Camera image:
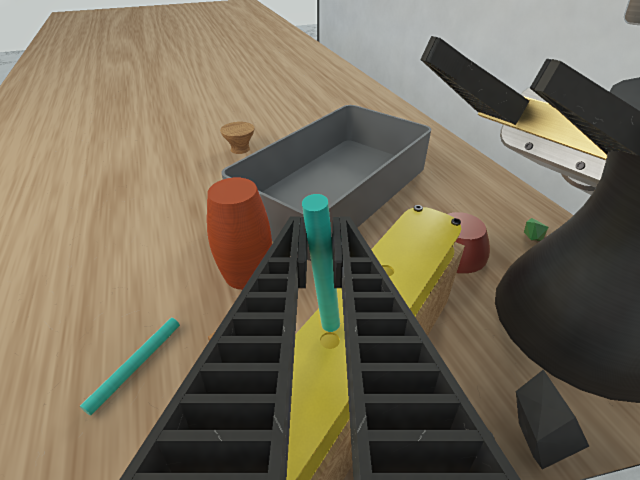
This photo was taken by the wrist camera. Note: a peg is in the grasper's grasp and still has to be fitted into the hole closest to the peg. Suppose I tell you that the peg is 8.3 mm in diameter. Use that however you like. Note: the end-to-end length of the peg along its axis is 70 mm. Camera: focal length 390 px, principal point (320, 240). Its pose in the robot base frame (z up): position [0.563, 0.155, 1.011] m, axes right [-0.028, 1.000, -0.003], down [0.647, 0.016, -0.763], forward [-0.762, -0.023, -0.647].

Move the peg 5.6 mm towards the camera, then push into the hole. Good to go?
Not yet. Tilt the peg's top 5° right and 6° away from the camera, pivoting on its bottom. Then make that move, and push it straight in.
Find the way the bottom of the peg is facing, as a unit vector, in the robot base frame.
[-0.10, 0.09, -0.99]
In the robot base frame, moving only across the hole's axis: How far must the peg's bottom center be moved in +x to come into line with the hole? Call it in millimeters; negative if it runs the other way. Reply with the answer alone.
5.6
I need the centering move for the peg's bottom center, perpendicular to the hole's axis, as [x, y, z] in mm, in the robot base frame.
[5.6, -0.3, 0.0]
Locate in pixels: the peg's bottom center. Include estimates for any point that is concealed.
(330, 323)
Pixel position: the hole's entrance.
(329, 340)
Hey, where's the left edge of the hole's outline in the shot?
(320, 340)
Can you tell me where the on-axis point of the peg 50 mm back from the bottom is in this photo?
(320, 245)
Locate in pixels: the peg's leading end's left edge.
(321, 323)
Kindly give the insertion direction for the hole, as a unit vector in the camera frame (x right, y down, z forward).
[0.00, 0.76, 0.65]
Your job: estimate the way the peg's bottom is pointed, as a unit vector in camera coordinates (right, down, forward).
[0.09, 0.70, 0.71]
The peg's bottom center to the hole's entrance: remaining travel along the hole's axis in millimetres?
4.4 mm
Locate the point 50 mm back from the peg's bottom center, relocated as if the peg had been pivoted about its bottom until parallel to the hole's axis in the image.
(332, 236)
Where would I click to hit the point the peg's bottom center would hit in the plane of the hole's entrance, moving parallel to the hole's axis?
(330, 329)
